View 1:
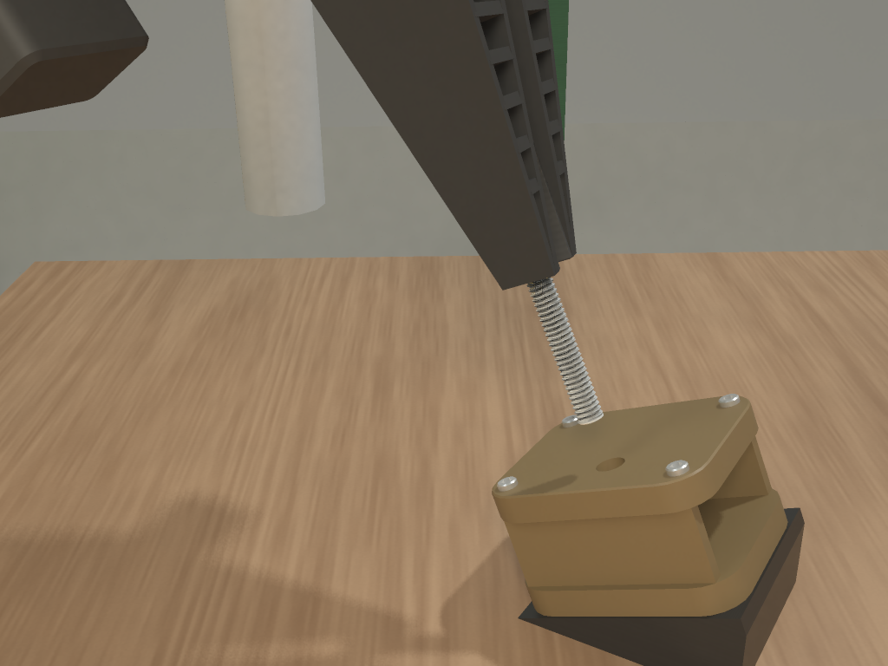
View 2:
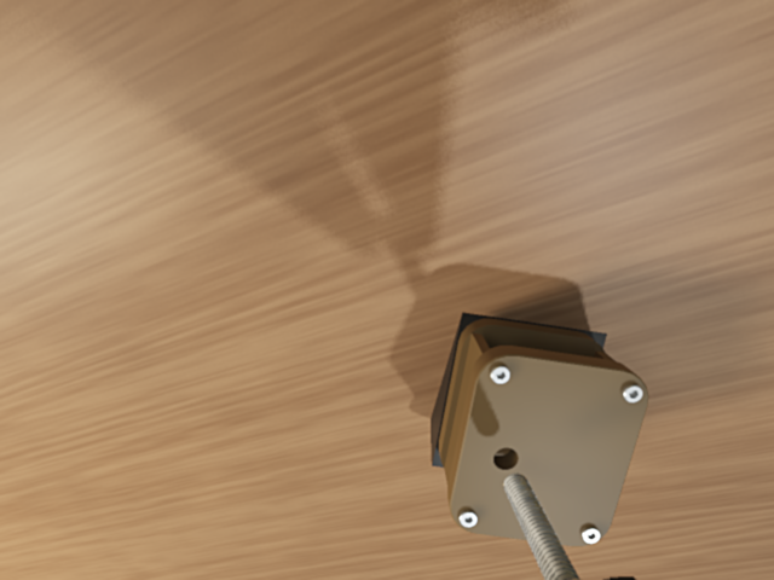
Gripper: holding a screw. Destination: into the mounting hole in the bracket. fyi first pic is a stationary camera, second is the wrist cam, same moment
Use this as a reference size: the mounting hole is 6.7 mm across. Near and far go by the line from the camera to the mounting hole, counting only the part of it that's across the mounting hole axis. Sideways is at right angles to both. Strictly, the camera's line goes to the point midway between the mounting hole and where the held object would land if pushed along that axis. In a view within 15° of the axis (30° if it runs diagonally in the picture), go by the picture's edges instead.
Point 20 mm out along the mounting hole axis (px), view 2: (526, 510)
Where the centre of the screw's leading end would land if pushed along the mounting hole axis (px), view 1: (607, 465)
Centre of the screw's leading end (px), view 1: (591, 419)
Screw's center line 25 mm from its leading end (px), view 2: (553, 560)

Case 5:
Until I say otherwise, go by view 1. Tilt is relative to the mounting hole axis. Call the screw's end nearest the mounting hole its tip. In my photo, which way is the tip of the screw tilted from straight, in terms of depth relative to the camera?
Toward the camera

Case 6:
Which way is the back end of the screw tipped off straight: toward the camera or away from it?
The back end is tipped away from the camera.
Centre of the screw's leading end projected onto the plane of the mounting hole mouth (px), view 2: (504, 456)
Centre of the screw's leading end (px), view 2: (515, 483)

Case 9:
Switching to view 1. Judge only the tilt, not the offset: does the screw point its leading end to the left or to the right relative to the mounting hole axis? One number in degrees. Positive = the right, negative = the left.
1
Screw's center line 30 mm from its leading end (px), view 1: (543, 292)
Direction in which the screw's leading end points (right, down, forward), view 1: [0.36, 0.92, 0.15]
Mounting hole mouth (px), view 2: (505, 459)

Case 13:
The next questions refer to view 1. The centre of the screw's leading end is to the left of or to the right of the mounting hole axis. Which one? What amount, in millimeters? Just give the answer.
Left, 1 mm

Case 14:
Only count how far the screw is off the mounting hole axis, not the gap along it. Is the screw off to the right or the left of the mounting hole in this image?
The left
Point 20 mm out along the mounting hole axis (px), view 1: (581, 381)
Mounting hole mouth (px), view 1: (610, 464)

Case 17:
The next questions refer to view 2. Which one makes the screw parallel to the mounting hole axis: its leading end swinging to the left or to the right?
Right
